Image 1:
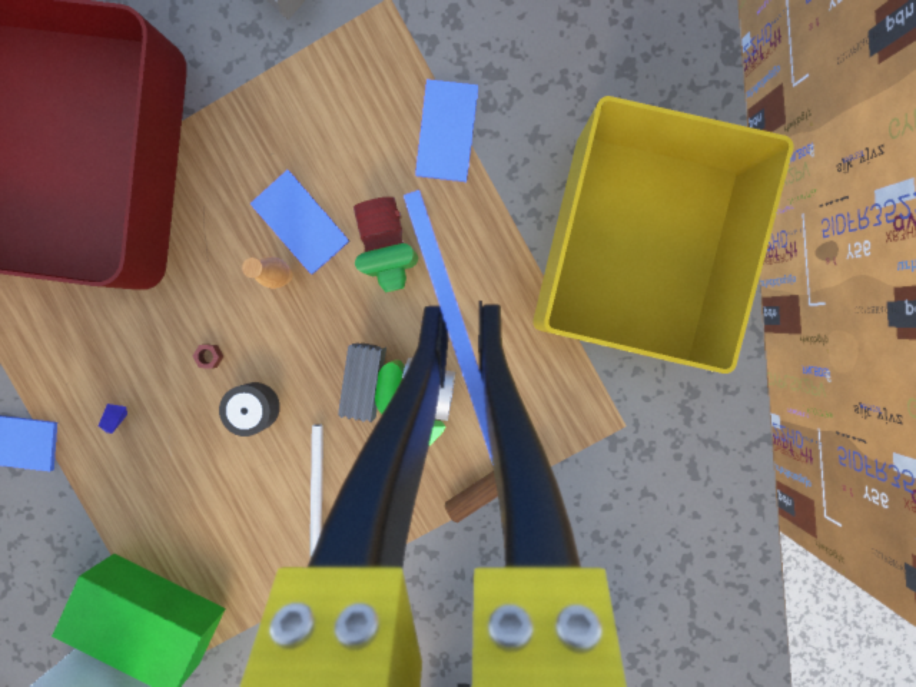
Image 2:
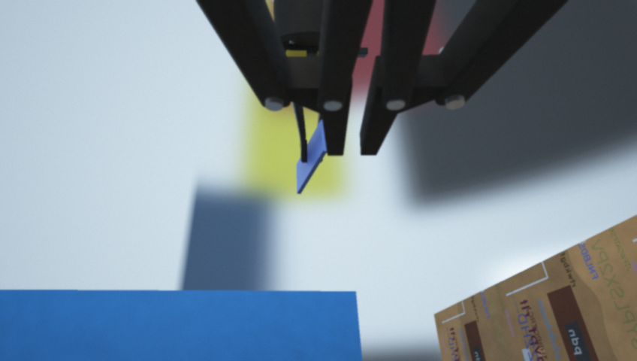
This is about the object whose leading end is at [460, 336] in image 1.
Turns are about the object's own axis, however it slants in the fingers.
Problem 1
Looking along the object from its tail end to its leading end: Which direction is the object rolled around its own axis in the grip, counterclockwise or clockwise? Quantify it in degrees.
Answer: Counterclockwise, 17°

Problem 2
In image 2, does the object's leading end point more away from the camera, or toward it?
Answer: Toward

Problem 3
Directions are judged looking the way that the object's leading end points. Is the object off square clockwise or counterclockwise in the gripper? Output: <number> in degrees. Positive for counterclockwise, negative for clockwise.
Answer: 17
